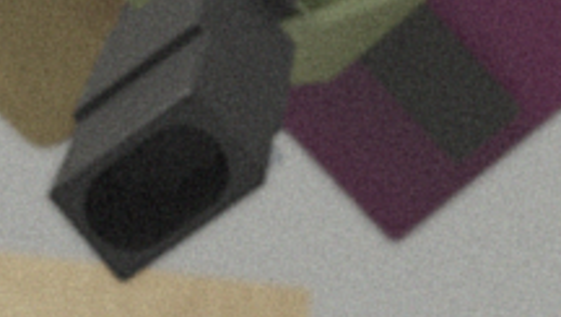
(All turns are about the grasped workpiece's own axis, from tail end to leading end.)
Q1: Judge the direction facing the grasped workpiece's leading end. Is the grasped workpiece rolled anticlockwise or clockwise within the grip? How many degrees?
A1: Clockwise, 4.9 deg
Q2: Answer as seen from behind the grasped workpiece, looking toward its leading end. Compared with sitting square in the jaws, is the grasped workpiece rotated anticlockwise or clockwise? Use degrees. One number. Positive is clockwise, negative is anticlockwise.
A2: -4.9
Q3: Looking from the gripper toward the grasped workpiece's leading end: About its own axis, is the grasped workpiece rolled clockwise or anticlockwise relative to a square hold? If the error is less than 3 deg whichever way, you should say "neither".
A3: Anticlockwise
